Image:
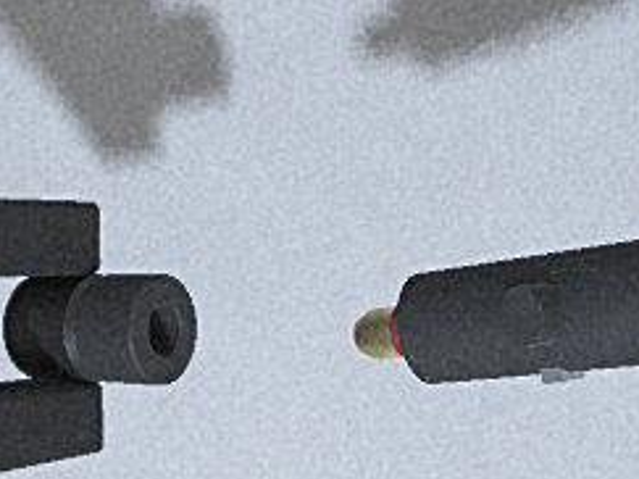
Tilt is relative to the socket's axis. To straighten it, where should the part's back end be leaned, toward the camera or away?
It should be leaned away from the camera.
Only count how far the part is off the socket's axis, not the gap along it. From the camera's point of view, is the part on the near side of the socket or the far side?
The far side.
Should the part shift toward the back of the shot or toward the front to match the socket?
Toward the front
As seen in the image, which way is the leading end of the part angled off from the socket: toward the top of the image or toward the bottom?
bottom
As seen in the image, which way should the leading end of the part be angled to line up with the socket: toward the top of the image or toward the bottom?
top
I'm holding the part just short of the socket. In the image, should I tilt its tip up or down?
Up
